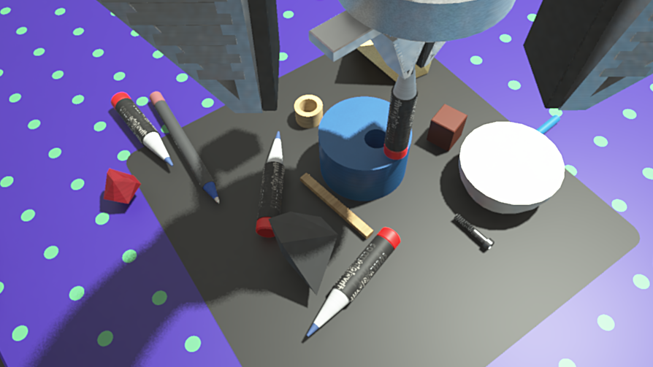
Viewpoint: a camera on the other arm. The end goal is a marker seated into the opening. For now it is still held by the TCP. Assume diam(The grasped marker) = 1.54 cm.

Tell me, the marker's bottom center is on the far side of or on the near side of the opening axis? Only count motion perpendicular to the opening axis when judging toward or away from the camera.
Near side

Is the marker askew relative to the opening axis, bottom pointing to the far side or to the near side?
Near side

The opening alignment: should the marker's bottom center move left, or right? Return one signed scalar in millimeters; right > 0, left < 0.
-13
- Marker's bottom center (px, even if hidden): [395, 151]
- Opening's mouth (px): [376, 138]
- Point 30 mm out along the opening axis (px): [379, 109]
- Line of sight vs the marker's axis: 40 deg
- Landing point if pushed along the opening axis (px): [394, 152]
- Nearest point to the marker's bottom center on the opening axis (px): [376, 137]
